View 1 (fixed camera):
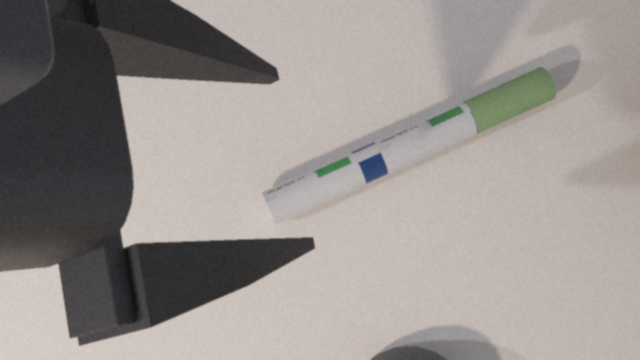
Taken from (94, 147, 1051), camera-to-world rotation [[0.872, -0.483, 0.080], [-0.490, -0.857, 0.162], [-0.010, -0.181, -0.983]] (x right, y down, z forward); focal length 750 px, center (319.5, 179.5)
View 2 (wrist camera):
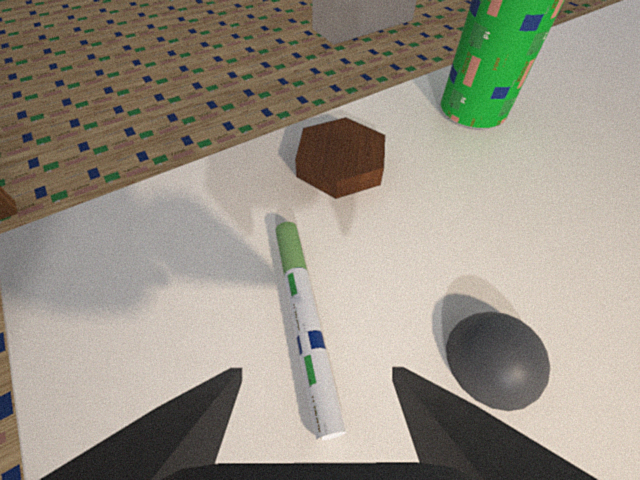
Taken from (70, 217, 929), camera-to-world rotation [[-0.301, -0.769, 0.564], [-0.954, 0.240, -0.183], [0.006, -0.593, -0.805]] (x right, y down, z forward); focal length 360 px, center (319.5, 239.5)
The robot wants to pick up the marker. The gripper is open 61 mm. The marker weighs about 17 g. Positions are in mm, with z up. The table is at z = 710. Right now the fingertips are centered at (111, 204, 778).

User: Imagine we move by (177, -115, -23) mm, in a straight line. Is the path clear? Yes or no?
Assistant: Yes
